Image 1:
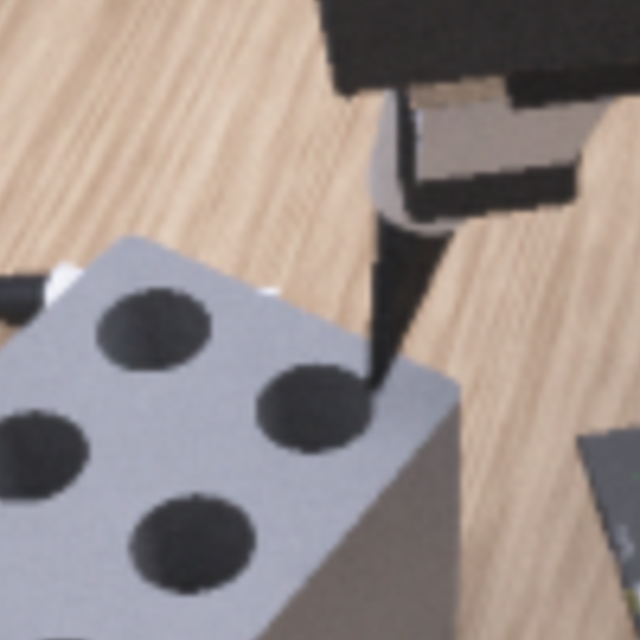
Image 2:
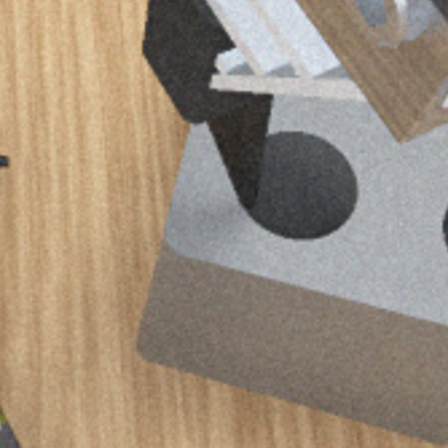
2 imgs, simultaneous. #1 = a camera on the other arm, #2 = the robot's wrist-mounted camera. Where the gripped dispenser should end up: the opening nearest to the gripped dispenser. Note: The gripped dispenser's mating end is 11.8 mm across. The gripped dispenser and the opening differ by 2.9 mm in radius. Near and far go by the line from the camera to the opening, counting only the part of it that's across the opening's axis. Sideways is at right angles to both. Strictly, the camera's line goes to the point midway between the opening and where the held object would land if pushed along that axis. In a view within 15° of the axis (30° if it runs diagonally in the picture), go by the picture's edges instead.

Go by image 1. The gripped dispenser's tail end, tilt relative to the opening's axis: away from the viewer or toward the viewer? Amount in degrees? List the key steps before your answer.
Leading end at (373, 387)
30 mm back along its center line: (407, 254)
If it were straight, that would be at (366, 232)
The difference has a component of 20.9 px toward the viewer
At about 5.26 px/mm, that's 20.9 / 5.26 = 4.0 mm
Its tail end leans asin(4.0 / 30) = 8° that way, so its leading end points away from the viewer
=> Toward, 8°

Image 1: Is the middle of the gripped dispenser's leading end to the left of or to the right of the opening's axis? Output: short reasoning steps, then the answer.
Leading end at (373, 387), opening at (315, 407)
Gap along the axis ≈ 2.6 mm
Pushed straight in, it lands at (374, 399)
Its miss has a component of 59.6 px to the right
Scale that way ≈ 6.86 px/mm
Offset = 59.6 / 6.86 = 8.7 mm
=> Right

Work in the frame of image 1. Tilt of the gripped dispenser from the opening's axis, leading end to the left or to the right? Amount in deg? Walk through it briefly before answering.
Leading end at (373, 387)
30 mm back along its center line: (407, 254)
If it were straight, that would be at (366, 232)
The difference has a component of 38.8 px to the right
At about 7.58 px/mm, that's 38.8 / 7.58 = 5.1 mm
Its tail end leans asin(5.1 / 30) = 10° that way, so its leading end points to the left
=> Left, 10°

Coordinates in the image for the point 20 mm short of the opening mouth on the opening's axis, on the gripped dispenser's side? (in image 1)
(307, 309)

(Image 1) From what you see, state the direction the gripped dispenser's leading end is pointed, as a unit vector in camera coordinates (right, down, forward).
[-0.13, 0.48, 0.87]

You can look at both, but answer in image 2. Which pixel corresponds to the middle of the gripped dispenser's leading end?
(247, 201)

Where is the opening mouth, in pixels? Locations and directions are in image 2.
(296, 184)

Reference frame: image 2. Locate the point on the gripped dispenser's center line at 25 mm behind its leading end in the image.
(237, 111)

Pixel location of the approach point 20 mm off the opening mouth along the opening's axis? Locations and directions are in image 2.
(329, 121)

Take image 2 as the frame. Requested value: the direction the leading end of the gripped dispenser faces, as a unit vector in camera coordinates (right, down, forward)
[0.27, 0.47, 0.84]

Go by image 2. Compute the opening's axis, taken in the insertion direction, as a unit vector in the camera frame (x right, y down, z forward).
[0.06, 0.43, 0.90]

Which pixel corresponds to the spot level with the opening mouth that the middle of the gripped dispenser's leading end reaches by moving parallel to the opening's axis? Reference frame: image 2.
(244, 208)
